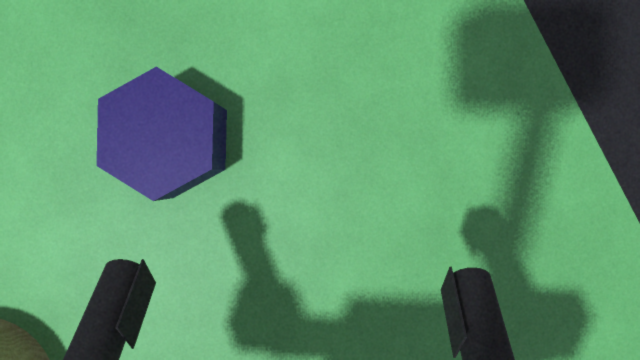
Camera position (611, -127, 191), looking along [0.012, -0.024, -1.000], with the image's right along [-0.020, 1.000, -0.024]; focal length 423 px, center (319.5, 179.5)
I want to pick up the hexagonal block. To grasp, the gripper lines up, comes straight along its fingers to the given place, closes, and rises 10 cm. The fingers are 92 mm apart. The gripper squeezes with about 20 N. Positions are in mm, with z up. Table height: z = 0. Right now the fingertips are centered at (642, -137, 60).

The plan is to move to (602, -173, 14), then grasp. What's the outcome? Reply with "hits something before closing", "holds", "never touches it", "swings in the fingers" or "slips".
hits something before closing

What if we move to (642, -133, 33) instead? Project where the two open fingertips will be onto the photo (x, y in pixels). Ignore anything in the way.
(191, 255) and (436, 261)

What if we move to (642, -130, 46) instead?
(187, 262) and (454, 268)
